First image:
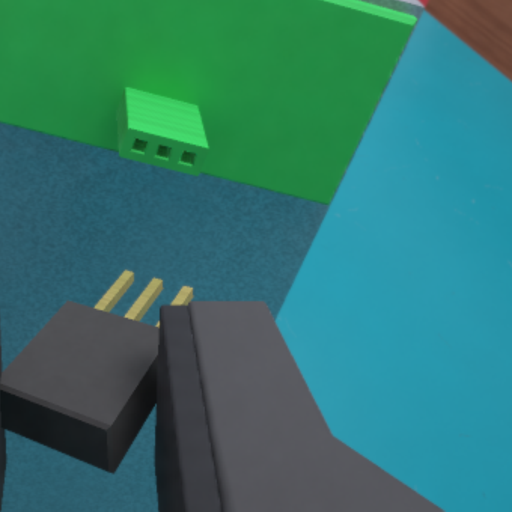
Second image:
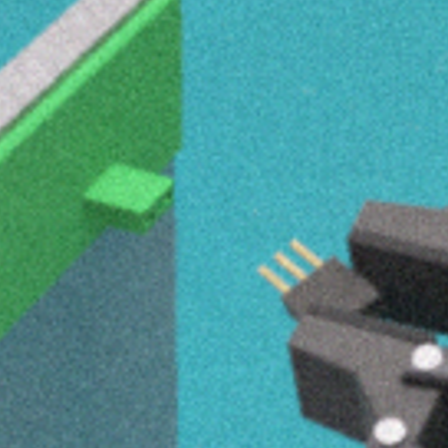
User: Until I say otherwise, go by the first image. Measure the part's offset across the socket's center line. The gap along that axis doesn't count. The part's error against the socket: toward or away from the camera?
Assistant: Away
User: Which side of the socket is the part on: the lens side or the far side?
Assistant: the far side
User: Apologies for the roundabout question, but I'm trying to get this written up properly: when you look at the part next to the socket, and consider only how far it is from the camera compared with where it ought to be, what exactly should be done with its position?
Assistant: Move it closer to the camera
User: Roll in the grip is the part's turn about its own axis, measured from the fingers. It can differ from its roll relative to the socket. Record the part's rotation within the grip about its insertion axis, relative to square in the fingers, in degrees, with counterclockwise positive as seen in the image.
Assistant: +4°
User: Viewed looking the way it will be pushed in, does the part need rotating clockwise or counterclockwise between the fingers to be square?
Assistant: clockwise
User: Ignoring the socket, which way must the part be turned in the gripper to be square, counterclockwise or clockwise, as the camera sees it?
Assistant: It must be turned clockwise in the gripper.
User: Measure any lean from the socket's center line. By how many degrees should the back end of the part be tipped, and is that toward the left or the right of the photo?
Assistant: 27°, toward the right.
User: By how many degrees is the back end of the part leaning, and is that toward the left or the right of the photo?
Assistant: 27°, toward the left.
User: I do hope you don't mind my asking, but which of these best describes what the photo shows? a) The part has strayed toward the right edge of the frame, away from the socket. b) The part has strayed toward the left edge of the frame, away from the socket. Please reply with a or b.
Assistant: b
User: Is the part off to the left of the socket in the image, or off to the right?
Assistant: It's off to the left.
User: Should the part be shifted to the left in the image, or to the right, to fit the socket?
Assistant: It should be shifted to the right.
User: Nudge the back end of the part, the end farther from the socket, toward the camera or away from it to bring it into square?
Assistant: Away from it
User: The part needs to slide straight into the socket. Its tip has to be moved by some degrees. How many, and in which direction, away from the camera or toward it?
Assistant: 12 degrees, toward the camera.
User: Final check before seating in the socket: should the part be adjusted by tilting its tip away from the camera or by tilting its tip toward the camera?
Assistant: It should be adjusted by tilting its tip 12° toward the camera.
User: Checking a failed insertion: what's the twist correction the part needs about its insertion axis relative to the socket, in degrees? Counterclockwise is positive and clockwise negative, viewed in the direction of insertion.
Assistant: -22°
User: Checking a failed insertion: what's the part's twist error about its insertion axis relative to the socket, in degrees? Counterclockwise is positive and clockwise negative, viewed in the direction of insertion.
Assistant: 22°
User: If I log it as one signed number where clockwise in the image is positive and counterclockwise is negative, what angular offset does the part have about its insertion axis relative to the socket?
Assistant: -22°
